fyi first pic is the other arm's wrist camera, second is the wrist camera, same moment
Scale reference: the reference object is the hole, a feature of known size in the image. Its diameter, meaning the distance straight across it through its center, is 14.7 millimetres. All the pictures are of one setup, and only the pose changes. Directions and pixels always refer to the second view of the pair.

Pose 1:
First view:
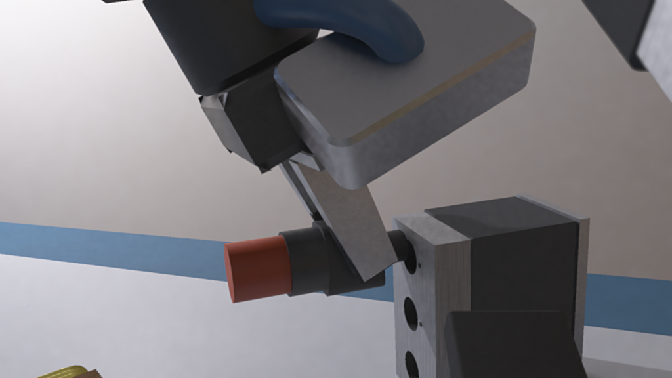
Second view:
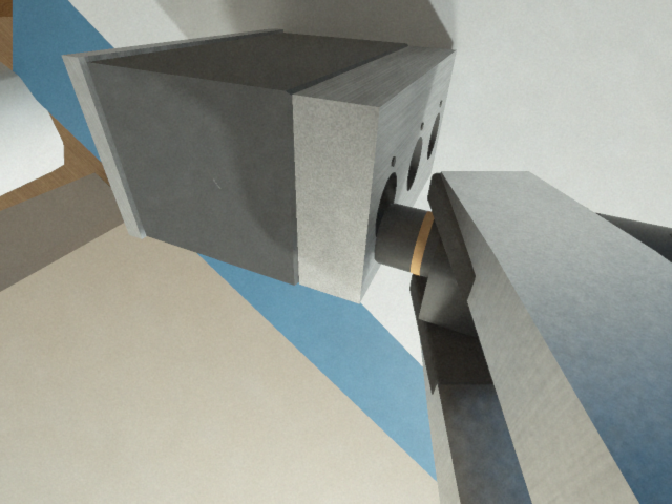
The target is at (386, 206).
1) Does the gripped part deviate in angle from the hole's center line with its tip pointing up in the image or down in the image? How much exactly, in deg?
0.0 degrees
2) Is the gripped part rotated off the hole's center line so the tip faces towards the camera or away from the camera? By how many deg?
0.0 degrees
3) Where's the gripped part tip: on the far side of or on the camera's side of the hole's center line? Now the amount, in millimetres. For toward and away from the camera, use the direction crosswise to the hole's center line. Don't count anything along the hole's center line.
1.3 mm to the camera's side
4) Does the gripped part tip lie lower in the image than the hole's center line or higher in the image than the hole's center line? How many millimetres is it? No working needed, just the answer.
5.7 mm lower

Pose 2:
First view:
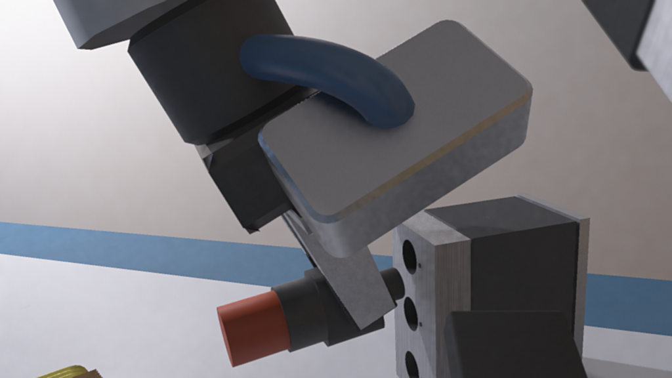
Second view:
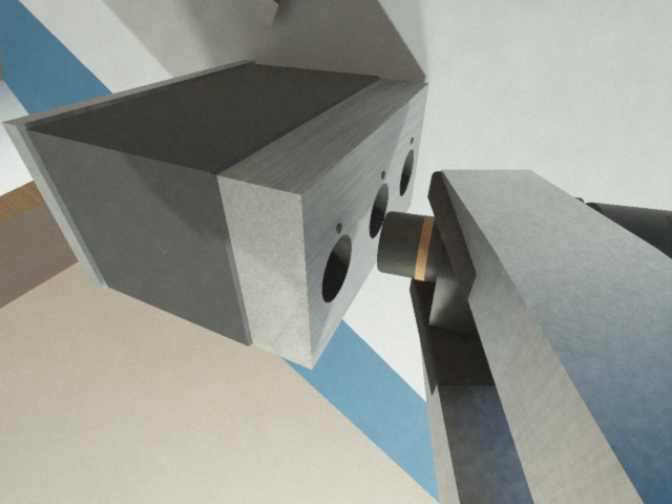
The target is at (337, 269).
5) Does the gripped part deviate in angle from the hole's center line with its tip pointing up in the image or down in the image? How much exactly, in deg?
5.8 degrees down
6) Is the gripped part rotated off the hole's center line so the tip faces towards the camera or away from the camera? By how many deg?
3.3 degrees towards
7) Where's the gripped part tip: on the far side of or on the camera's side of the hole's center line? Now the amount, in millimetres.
4.7 mm to the far side
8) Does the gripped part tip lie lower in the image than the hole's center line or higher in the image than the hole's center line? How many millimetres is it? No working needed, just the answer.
8.2 mm higher

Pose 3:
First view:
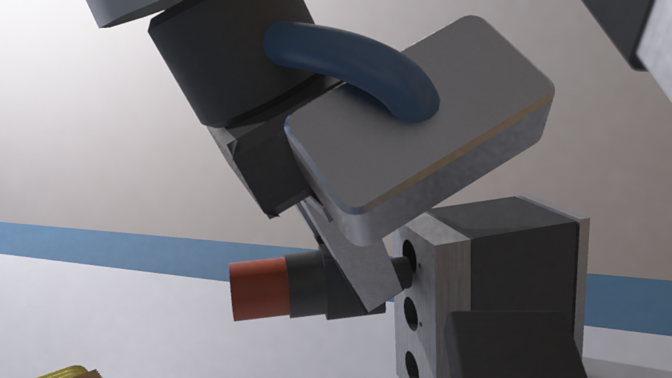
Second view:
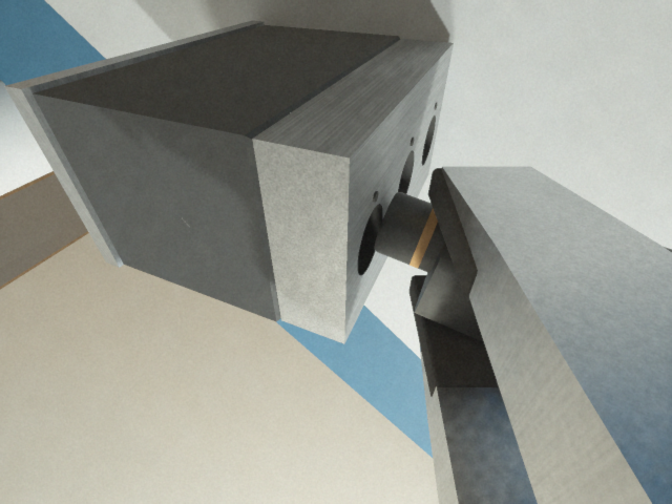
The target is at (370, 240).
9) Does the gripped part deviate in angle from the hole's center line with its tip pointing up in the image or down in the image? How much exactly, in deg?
6.5 degrees up
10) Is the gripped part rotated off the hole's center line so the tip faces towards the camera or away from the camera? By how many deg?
5.1 degrees towards
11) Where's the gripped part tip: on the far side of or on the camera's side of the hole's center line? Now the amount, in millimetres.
4.5 mm to the far side
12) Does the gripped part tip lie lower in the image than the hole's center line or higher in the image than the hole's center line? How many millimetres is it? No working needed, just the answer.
4.4 mm higher

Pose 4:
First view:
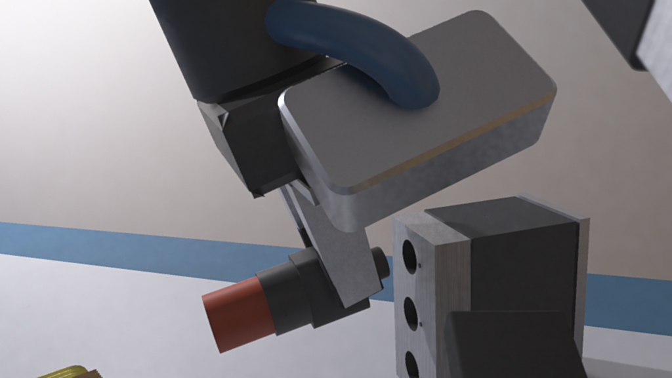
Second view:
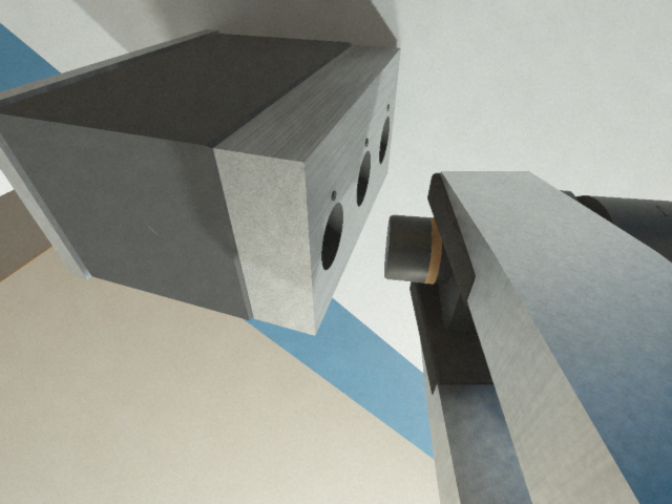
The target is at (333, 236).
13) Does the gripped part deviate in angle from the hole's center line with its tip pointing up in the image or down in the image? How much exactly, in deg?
6.9 degrees down
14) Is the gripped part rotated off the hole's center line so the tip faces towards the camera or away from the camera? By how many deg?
8.6 degrees towards
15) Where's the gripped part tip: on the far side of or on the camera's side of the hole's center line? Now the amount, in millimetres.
0.4 mm to the camera's side
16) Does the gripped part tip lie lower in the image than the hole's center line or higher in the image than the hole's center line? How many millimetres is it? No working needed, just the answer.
0.2 mm higher

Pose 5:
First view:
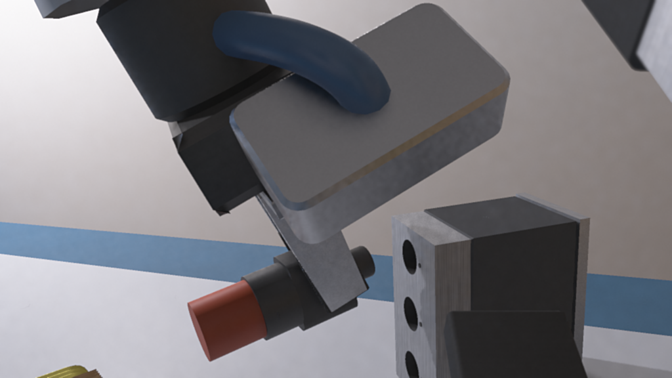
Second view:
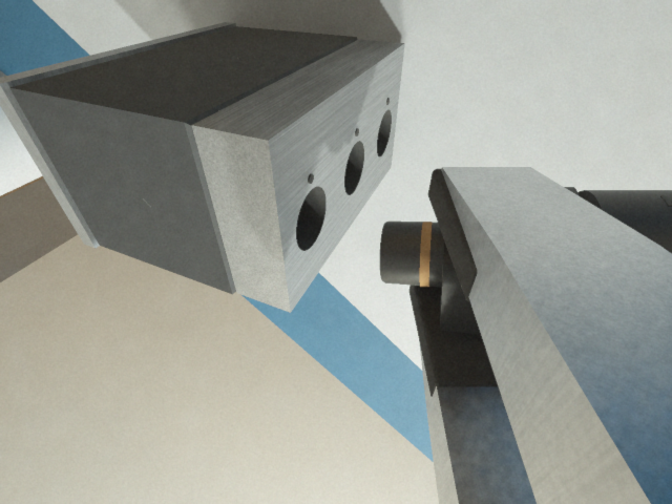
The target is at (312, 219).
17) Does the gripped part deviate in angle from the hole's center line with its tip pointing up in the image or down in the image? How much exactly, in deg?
13.0 degrees down
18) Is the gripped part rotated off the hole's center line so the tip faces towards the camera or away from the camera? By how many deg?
2.0 degrees towards
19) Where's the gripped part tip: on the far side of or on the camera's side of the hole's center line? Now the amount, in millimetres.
2.0 mm to the far side
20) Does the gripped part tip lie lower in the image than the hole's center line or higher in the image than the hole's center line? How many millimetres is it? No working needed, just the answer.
2.8 mm lower

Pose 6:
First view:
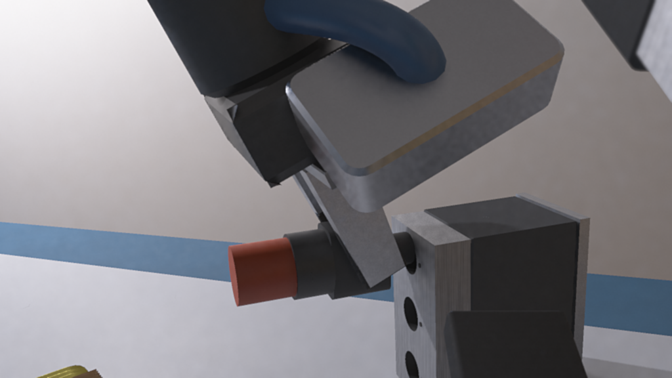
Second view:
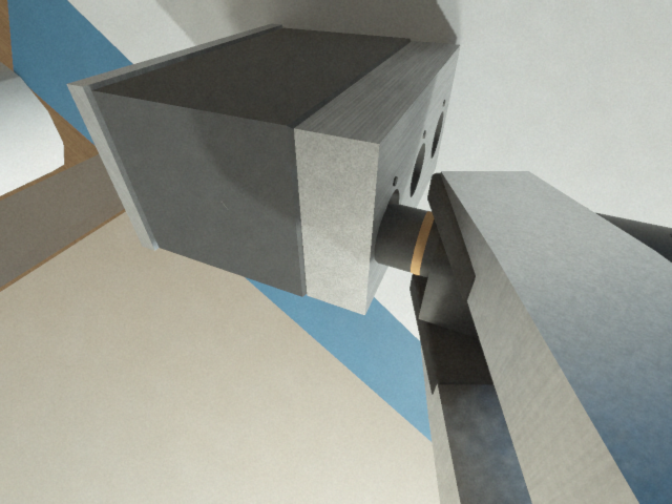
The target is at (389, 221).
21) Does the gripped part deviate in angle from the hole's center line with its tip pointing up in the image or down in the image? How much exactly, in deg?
0.0 degrees
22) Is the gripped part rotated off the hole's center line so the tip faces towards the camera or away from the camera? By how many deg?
0.0 degrees
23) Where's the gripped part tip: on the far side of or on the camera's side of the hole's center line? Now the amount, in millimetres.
3.4 mm to the camera's side
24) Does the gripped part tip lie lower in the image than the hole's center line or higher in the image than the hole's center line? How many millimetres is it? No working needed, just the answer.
2.6 mm lower
